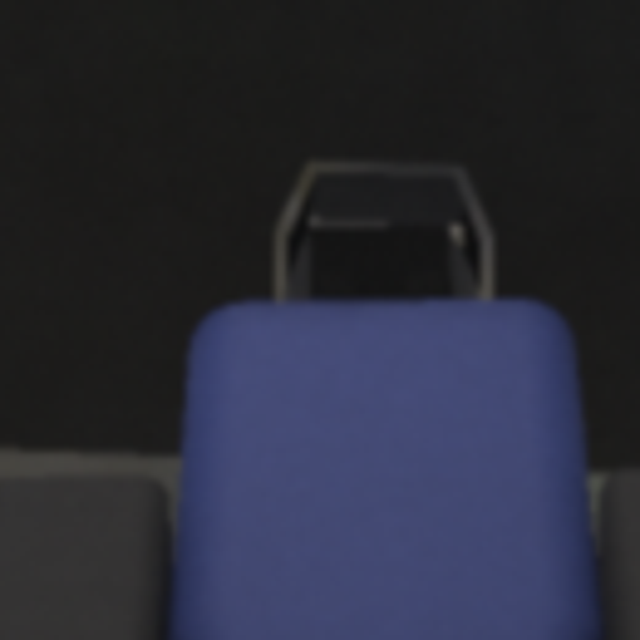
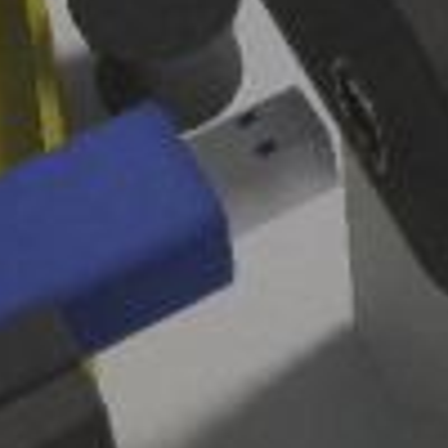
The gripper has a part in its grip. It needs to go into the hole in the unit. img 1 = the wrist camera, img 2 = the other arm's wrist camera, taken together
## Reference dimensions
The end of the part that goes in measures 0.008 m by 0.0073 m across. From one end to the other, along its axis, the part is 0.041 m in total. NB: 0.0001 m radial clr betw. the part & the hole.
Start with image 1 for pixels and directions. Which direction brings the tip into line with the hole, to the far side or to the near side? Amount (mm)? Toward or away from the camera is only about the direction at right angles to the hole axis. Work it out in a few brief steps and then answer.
Image 1: tip at [381, 301], hole at [383, 254]
Image 2: tip at [315, 130], hole at [358, 109]
Let g be the gap along the axis, d the offset away from image 1's camera, and s the offset to the right in image 1
s ≈ 0.1 mm
In image 1 it looks 2.0 mm out along the axis: 0.44 g + 0.9 d = 2.0
In image 2 it looks 4.2 mm out along the axis: 0.97 g + 0.2 d - 0.1 s = 4.2
Solving: g = 4.3 mm, d = 0.1 mm
Answer: 0.1 mm to the near side

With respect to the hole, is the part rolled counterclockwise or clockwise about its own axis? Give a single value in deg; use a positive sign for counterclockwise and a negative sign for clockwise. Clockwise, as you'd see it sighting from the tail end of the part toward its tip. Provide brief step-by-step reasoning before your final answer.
Across its tip, its midline runs from [284, 302] to [478, 300]
Matched to the hole, that would run from [284, 299] to [478, 303]
So it's rolled about 2° counterclockwise
Answer: 2

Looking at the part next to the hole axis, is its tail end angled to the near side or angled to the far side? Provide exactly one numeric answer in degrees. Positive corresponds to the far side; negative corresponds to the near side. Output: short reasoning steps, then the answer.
If it were straight, the part would be seen about 27° from end-on
It's seen about 26° from end-on
Its tail end leans 27 - 26 = 1° to the near side, so its tip points to the far side
Answer: -1

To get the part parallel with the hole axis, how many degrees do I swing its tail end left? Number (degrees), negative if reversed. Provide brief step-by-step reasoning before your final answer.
Tip at [381, 301]
20 mm back along its center line: [384, 543]
If it were straight, that would be at [358, 547]
The difference has a component of 25.9 px right
At about 27.2 px/mm, that's 25.9 / 27.2 = 1.0 mm
Its tail end leans asin(1.0 / 20) = 3° that way, so its tip points left
Answer: 3

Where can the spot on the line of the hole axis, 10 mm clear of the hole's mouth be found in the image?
[373, 364]

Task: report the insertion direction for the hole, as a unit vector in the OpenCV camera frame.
[0.08, -0.42, 0.90]

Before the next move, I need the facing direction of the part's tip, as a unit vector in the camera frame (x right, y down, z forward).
[0.03, -0.42, 0.91]

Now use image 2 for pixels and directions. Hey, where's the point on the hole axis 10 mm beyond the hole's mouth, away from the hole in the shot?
[258, 155]

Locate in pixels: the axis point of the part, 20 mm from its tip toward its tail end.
[114, 230]

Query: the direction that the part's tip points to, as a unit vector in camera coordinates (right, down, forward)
[0.88, -0.38, 0.30]

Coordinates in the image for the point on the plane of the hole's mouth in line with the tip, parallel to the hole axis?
[359, 110]

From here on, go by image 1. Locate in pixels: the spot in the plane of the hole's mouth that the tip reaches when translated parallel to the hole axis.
[385, 254]

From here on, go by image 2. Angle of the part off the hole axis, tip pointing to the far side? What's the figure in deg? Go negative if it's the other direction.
2

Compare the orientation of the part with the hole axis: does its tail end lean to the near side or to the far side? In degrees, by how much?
2 degrees to the near side
